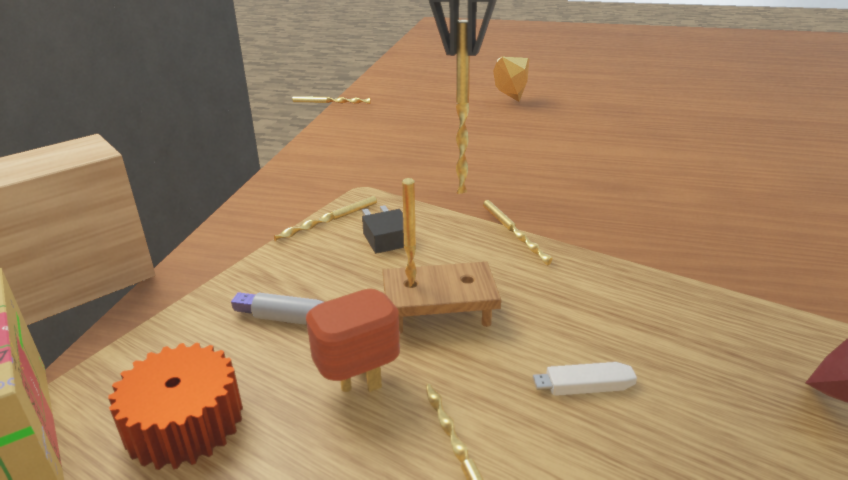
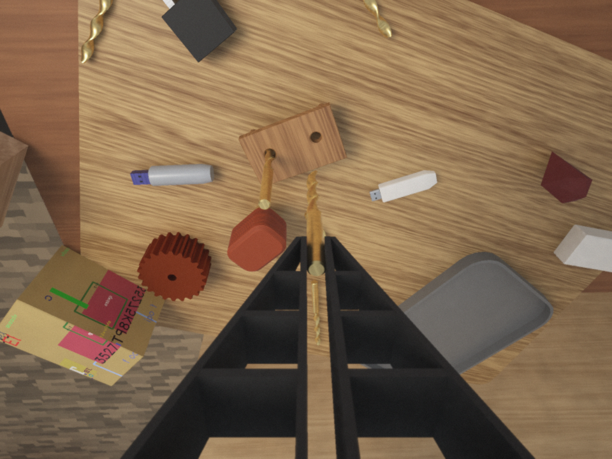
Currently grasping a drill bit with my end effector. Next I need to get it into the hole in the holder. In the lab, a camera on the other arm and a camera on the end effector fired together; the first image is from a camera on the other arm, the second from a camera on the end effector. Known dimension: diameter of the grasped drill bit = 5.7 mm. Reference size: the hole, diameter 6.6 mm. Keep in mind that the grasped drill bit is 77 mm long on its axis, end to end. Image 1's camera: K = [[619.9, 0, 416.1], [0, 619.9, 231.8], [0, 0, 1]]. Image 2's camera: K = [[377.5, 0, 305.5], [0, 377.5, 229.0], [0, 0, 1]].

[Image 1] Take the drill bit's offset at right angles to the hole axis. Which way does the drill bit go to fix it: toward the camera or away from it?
Toward the camera, 2 mm.
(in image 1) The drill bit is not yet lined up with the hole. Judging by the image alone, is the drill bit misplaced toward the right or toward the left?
Toward the left
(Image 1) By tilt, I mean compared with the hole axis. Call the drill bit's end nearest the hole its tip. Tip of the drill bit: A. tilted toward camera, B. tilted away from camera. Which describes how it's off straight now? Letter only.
A
